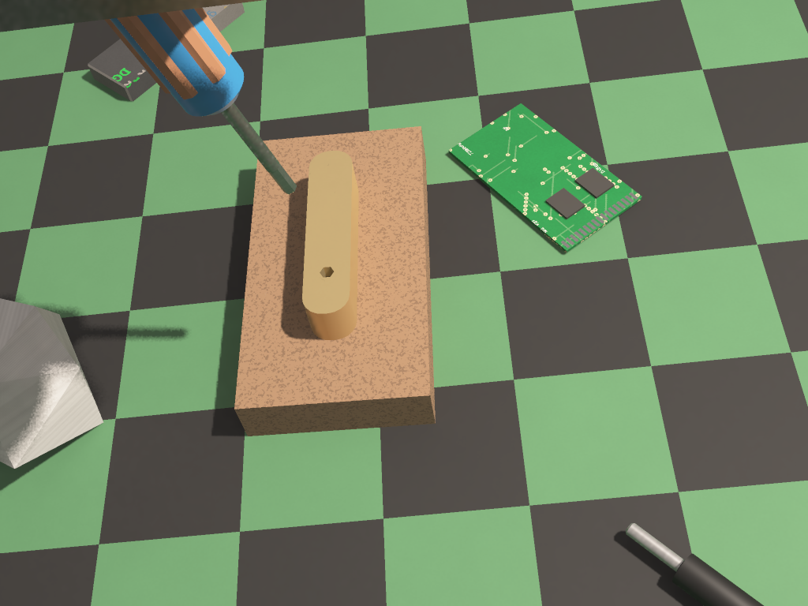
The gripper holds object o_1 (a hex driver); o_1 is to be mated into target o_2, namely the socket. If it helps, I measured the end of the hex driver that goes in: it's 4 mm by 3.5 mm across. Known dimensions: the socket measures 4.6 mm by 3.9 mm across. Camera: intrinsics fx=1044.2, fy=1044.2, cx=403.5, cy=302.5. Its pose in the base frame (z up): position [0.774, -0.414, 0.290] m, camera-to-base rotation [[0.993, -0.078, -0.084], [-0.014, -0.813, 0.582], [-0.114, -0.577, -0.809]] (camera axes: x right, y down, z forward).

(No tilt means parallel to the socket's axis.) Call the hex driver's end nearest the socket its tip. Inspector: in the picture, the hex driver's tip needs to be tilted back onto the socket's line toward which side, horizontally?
Left

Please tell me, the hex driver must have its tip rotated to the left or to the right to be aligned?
To the left.

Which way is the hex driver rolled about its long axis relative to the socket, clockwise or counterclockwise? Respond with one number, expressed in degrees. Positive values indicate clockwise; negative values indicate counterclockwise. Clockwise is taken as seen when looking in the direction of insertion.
-14

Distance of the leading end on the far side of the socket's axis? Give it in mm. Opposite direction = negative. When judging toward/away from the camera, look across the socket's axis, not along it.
-4.1

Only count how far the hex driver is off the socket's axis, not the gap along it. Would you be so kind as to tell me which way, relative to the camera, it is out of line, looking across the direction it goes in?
Toward the camera

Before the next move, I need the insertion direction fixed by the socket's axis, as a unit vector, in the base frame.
[0.00, 0.00, -1.00]

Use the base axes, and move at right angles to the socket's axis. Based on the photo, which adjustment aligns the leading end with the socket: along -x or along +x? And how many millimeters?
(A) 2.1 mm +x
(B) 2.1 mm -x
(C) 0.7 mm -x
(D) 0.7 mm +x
A

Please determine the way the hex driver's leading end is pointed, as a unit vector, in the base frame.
[0.29, 0.00, -0.96]

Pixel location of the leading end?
[290, 189]

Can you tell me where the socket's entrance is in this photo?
[326, 272]

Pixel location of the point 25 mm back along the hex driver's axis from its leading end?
[244, 129]

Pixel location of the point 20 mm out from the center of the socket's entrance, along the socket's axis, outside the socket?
[315, 231]

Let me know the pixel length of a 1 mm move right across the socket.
3.2

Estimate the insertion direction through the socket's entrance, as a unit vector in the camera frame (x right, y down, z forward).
[0.11, 0.58, 0.81]

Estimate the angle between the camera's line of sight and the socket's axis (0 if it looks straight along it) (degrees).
39°

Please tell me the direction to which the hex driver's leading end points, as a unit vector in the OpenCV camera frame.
[0.39, 0.53, 0.75]

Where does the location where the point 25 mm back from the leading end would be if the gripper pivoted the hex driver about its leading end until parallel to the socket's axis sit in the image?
[271, 124]

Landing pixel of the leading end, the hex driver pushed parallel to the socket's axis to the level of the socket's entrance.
[319, 284]
